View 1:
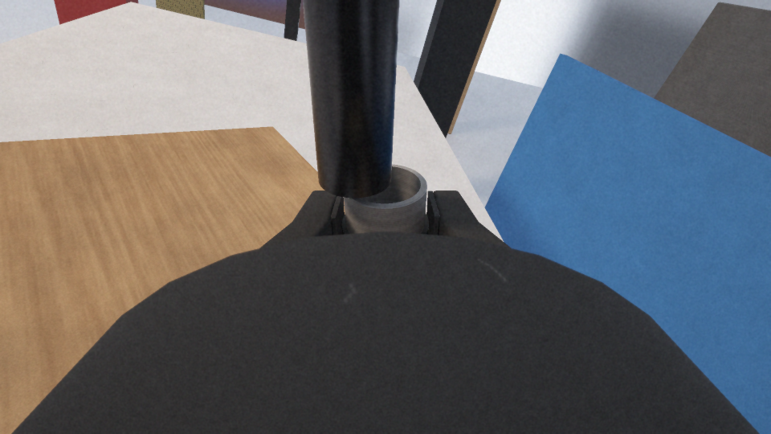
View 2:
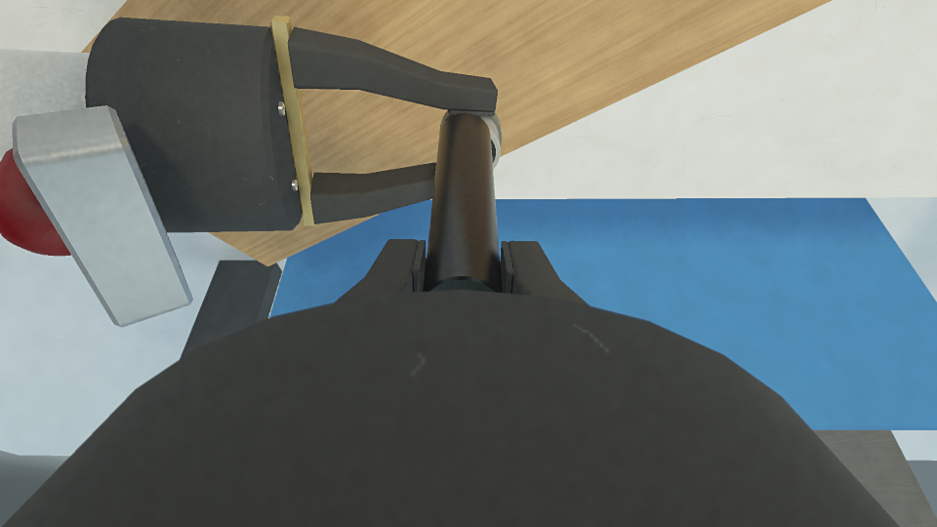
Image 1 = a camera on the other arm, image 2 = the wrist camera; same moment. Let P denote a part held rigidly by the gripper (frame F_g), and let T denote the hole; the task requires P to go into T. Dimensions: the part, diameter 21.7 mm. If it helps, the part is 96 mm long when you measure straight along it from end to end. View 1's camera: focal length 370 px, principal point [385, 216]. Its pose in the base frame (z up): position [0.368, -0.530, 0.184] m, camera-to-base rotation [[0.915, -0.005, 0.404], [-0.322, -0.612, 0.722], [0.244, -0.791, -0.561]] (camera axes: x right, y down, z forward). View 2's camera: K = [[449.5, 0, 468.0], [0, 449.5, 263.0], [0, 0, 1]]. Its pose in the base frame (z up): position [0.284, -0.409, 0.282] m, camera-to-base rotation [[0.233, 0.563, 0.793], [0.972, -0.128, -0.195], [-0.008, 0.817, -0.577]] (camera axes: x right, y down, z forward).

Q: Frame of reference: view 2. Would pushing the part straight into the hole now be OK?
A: Not yet. Swing the part's back end 2° closer to the camera, pivoting on its tip. Move the part 2 mm right and 9 mm farther from the camera. Then push it straight in.
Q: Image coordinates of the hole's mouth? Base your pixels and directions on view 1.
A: [384, 183]
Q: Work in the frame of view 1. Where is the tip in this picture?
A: [355, 178]
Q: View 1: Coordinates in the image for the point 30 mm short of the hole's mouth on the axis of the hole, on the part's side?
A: [383, 85]
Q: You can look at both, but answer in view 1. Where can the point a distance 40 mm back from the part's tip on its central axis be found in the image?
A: [352, 30]
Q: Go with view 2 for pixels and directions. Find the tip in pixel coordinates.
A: [465, 137]
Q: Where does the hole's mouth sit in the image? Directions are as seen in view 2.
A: [470, 153]
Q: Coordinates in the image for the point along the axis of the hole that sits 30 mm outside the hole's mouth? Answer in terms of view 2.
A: [470, 188]
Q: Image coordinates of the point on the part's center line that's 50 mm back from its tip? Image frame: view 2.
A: [463, 206]
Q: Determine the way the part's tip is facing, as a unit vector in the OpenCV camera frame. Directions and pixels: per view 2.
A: [0.00, -0.67, 0.74]
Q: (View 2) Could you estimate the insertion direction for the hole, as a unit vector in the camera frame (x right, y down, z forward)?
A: [0.00, -0.64, 0.76]
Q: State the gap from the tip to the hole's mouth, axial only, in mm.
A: 4 mm
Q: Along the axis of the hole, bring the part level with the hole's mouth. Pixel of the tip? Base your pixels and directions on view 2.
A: [465, 133]
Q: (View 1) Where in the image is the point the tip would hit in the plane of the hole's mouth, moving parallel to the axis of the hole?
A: [355, 189]
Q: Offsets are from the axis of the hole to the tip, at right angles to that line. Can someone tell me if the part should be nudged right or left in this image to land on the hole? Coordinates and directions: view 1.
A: It should be nudged right.
